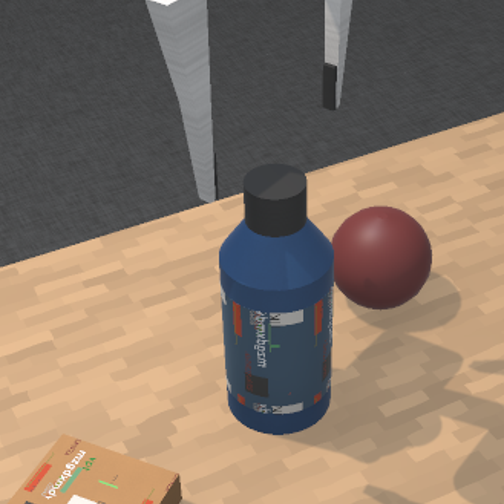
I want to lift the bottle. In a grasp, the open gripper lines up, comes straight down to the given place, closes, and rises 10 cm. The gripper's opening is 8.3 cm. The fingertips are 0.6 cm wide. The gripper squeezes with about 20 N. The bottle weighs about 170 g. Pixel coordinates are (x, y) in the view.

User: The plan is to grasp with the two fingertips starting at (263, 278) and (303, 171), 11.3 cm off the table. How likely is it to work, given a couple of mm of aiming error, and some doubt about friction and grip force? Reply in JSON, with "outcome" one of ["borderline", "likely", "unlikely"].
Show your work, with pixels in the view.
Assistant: Way in: clear.
The fingers overlap it by 2.1 cm from their tips.
Width at the pads: 2.7 cm
Once gripped, the pads press on it about 5° from head-on.
Weight: about 170 g
Center of mass: (277, 314), 0.4 cm horizontally from the middle of where it's gripped
The pads can hold that.
Answer: {"outcome": "likely"}
